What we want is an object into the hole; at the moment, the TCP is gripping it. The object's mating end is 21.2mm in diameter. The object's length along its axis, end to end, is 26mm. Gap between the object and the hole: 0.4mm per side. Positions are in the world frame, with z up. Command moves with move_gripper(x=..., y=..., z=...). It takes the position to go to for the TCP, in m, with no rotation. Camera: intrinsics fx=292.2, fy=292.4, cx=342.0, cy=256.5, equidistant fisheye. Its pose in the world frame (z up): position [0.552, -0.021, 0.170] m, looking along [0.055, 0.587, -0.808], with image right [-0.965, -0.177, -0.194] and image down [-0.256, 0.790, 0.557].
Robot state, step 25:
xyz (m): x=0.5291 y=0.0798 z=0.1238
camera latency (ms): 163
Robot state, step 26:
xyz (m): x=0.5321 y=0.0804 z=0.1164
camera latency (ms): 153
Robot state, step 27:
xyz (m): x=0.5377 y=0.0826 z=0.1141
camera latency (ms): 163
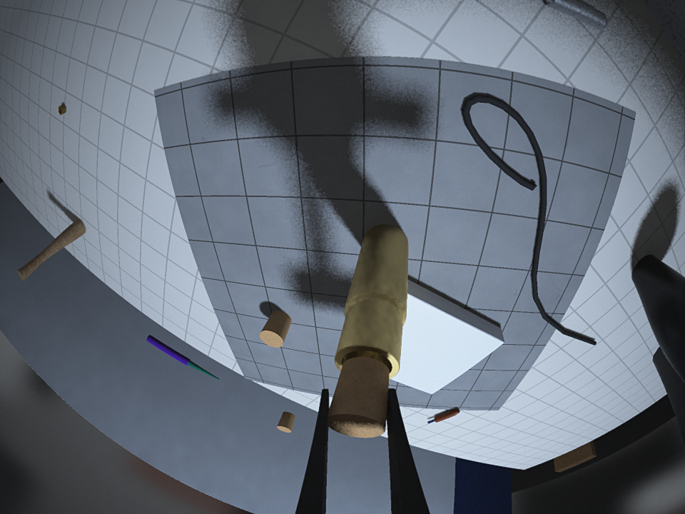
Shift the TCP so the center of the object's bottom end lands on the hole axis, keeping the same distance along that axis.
move_gripper(x=0.5377, y=0.0826, z=0.1141)

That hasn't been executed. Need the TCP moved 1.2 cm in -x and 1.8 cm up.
move_gripper(x=0.5257, y=0.0826, z=0.1321)

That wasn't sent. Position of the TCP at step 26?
x=0.5321 y=0.0804 z=0.1164

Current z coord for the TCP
0.1141
